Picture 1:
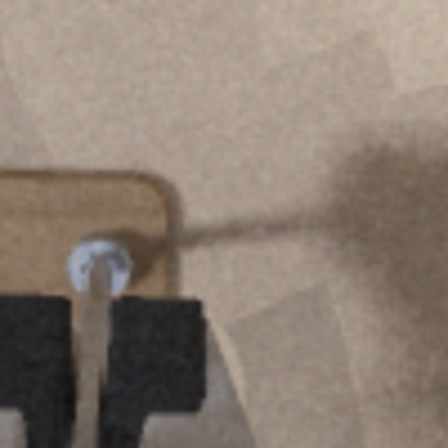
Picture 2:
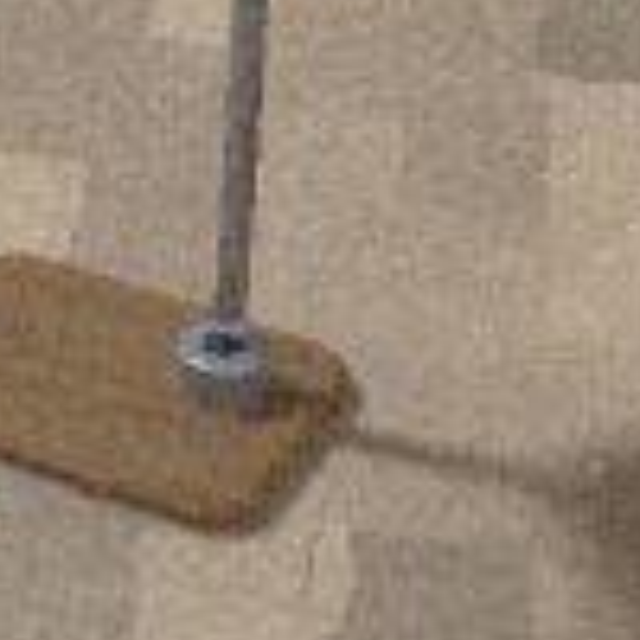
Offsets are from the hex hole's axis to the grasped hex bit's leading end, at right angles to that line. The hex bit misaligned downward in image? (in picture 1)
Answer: No
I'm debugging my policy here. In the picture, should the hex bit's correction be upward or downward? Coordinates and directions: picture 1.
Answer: Downward
